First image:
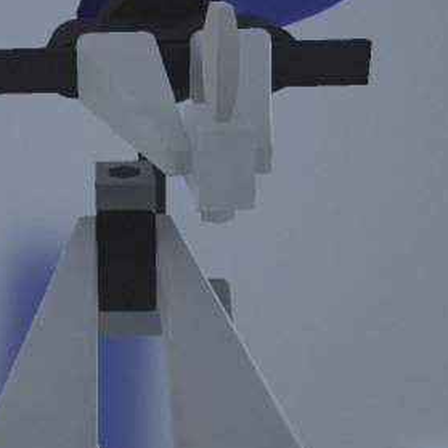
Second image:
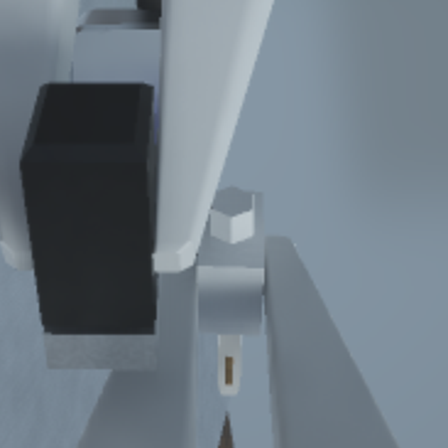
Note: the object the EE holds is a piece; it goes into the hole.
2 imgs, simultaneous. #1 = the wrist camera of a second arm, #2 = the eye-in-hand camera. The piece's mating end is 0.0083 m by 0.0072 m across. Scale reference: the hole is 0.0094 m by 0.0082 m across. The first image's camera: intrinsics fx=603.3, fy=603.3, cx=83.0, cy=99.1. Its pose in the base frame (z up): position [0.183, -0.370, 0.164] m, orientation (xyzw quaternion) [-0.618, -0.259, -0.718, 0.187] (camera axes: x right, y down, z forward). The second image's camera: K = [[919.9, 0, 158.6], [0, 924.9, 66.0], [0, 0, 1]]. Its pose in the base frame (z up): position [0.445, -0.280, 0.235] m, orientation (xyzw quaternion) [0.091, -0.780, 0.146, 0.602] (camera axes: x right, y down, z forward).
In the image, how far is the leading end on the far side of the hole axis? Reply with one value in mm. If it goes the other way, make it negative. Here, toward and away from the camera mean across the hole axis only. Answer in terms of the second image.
26.2

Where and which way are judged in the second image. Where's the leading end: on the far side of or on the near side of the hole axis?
far side

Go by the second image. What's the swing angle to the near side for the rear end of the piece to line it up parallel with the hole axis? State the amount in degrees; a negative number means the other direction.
1

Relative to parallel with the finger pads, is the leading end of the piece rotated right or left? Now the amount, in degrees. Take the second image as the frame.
0°

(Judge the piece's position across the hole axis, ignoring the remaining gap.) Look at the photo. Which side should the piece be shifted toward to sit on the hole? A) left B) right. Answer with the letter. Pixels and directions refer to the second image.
A

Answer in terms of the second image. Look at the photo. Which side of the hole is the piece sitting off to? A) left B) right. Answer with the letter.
B

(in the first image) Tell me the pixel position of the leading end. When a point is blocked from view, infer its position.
(215, 215)

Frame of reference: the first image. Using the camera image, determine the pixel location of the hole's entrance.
(124, 172)

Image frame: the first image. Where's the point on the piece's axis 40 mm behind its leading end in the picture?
(220, 29)

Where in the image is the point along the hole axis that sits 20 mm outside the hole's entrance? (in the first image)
(122, 97)

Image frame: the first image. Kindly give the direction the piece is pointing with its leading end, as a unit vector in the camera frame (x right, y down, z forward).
[0.03, 0.96, 0.27]

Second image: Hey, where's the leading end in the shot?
(232, 201)

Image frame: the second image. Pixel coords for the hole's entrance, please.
(107, 323)

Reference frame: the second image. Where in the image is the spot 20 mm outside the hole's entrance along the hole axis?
(115, 414)

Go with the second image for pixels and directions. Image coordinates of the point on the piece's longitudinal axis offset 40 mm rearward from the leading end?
(229, 359)

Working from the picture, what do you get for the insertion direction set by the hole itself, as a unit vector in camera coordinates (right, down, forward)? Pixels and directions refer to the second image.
[-0.03, -0.85, -0.53]

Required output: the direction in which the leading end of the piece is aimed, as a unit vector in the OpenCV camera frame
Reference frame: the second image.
[-0.03, -0.83, -0.55]

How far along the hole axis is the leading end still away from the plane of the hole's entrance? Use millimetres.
0.2 mm

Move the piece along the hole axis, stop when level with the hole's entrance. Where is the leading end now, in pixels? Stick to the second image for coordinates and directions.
(232, 200)

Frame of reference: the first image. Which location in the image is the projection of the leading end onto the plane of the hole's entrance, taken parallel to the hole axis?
(215, 216)
